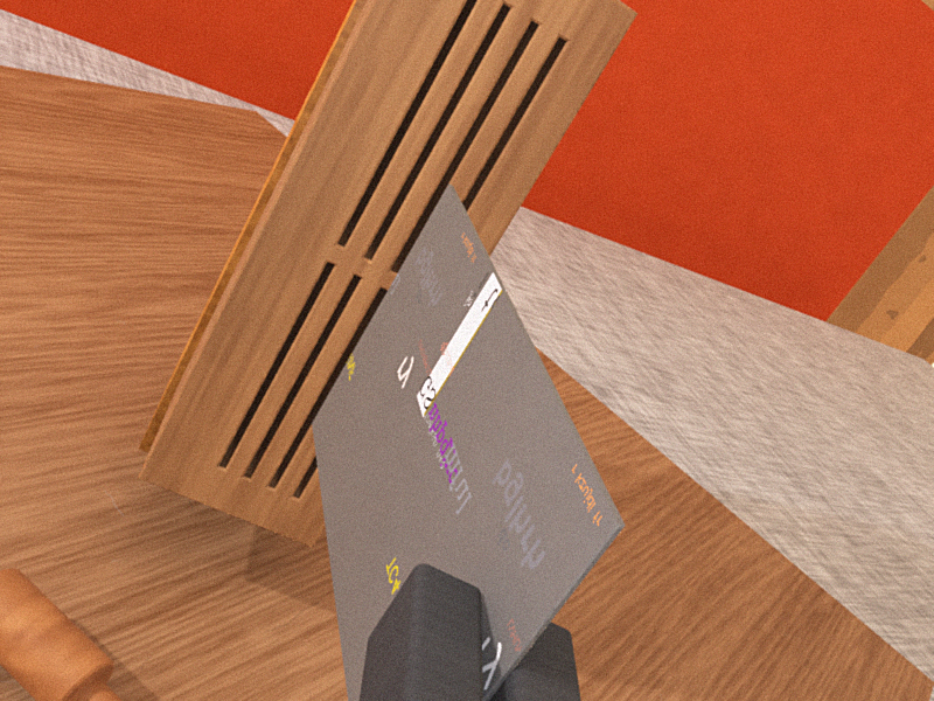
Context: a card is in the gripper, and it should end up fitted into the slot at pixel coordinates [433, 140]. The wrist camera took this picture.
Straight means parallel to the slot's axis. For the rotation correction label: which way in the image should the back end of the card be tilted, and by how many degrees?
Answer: Left, 9°

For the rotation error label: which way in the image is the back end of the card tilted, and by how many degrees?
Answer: Right, 9°

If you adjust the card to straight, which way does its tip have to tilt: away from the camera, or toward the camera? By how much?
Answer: Away from the camera, 5 degrees

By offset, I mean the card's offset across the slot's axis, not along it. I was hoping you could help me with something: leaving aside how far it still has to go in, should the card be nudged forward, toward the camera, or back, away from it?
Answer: forward

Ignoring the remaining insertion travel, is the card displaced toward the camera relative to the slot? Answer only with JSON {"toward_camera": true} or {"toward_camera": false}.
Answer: {"toward_camera": false}

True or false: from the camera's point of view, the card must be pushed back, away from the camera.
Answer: False

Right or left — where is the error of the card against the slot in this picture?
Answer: Left

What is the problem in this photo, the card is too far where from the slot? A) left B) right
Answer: A
